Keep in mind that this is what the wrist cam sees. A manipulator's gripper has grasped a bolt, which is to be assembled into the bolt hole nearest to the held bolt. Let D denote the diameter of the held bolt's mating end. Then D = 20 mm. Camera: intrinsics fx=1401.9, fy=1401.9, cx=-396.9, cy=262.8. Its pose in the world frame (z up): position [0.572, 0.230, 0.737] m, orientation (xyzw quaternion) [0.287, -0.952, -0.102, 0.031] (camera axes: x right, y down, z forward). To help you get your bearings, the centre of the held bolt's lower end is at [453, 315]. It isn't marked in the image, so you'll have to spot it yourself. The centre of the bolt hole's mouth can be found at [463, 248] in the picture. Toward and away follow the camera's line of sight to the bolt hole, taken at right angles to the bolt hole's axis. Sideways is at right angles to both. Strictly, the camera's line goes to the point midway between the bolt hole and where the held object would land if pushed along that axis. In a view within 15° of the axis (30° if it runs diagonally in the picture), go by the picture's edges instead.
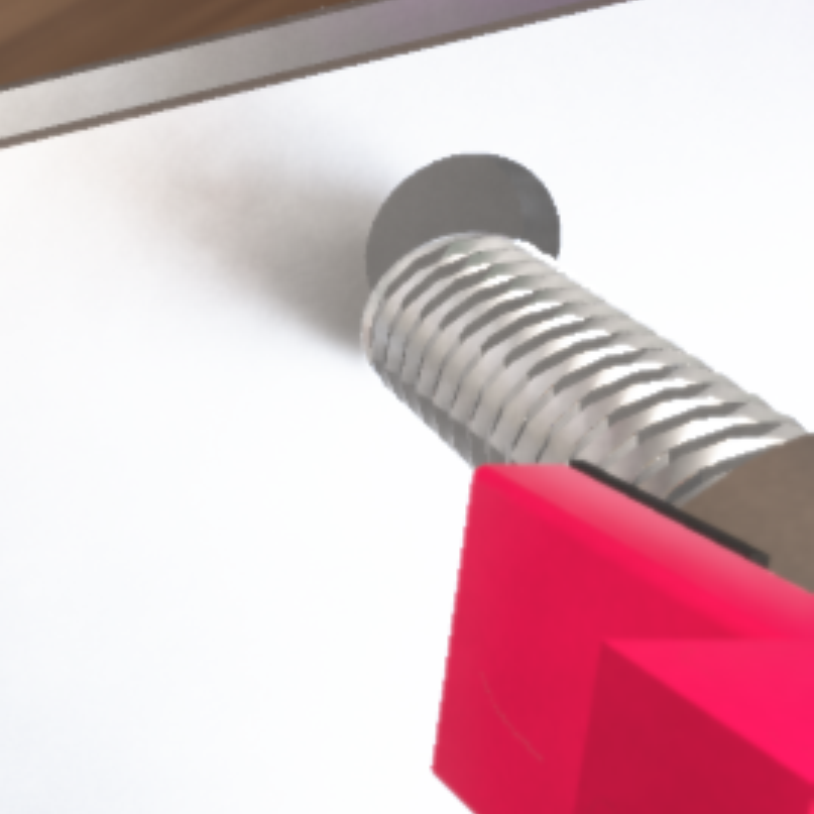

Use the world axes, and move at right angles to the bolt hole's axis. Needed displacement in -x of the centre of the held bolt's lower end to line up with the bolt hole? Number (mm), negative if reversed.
-1.1

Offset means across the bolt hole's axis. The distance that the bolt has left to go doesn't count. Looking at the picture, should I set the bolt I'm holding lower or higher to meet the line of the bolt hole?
higher

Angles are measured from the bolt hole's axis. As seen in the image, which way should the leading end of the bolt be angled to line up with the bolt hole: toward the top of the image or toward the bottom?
bottom

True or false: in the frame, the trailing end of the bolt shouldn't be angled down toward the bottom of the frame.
True

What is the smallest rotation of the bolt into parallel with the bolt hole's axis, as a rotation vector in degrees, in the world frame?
[10, 4, 0]

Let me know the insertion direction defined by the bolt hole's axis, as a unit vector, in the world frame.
[0.00, 0.00, -1.00]

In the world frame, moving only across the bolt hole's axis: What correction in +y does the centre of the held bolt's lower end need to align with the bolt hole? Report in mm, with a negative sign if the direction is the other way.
-6.7

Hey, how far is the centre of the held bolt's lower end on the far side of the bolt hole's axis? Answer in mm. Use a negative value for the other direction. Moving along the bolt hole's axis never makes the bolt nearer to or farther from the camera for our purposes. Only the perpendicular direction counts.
-0.5
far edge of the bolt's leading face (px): [529, 343]
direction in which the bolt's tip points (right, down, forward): [0.04, -0.38, 0.92]
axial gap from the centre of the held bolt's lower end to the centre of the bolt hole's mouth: 4.3 mm
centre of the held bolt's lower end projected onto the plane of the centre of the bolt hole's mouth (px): [429, 305]
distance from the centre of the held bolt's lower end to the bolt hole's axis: 6.8 mm
